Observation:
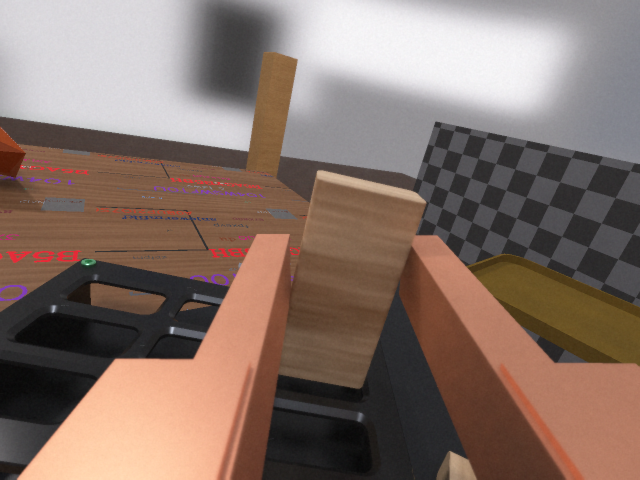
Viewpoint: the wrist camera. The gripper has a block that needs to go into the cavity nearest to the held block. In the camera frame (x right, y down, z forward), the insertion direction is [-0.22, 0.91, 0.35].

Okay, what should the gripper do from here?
It's lined up and straight, so slide it straight in.
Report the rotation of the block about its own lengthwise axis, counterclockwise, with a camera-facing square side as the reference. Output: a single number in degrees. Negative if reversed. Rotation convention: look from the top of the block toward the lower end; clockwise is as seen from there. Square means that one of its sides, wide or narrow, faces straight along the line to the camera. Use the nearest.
+11
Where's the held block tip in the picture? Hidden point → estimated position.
[318, 366]
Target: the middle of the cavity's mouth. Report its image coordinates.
[317, 373]
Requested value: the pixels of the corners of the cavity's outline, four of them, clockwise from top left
[273, 349], [360, 365], [365, 400], [267, 382]
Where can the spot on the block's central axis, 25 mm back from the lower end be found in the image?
[335, 307]
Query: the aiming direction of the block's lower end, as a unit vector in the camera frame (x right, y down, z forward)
[-0.22, 0.91, 0.36]
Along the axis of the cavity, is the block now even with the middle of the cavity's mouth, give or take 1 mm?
no
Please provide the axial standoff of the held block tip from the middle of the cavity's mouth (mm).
2.8 mm
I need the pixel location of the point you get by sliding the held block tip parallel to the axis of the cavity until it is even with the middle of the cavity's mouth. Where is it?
[317, 372]
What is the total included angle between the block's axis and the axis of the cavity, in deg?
0 degrees
